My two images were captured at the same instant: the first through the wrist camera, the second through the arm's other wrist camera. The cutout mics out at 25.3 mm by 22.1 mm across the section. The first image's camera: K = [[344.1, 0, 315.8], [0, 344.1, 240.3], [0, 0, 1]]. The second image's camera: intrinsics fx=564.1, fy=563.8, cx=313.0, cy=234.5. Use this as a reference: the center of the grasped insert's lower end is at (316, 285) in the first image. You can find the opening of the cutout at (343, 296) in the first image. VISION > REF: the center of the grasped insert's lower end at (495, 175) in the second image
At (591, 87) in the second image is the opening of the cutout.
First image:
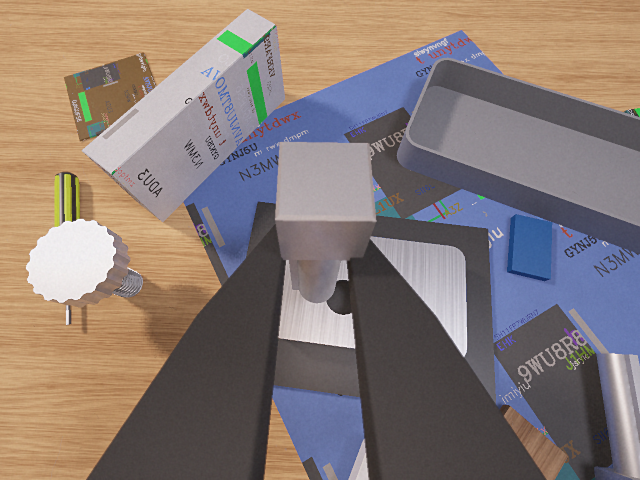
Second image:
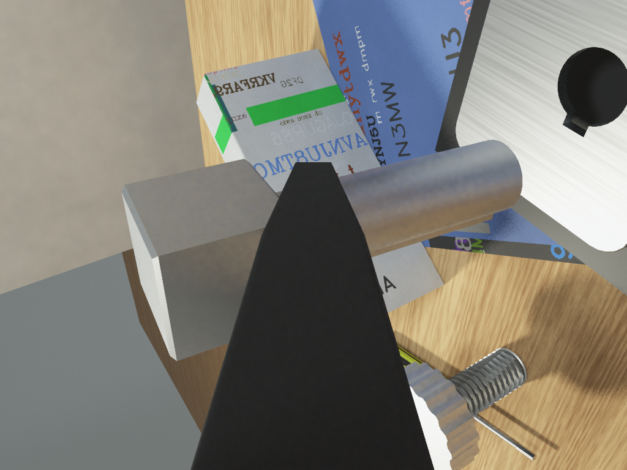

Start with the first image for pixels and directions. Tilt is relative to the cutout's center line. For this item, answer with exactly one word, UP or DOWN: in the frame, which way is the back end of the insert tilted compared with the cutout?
UP
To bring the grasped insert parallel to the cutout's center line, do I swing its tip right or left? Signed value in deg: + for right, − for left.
1
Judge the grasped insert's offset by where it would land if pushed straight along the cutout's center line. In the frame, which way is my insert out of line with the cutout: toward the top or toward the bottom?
bottom
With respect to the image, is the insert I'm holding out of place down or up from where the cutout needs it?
down
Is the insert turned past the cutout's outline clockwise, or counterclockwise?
counterclockwise
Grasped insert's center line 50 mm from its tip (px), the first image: (319, 244)
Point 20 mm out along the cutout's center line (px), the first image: (345, 290)
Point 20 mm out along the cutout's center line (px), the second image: (545, 103)
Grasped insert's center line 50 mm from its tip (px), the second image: (333, 220)
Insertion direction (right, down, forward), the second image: [0.84, -0.33, 0.44]
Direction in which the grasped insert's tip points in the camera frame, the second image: [0.89, -0.25, 0.38]
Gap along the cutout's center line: 35.2 mm
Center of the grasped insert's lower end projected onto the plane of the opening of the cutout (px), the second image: (577, 142)
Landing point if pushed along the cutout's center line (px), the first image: (316, 297)
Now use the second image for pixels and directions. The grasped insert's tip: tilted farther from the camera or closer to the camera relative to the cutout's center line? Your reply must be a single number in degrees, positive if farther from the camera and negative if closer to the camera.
-4
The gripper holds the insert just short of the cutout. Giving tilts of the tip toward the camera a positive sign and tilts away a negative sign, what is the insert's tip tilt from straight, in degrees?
+4°
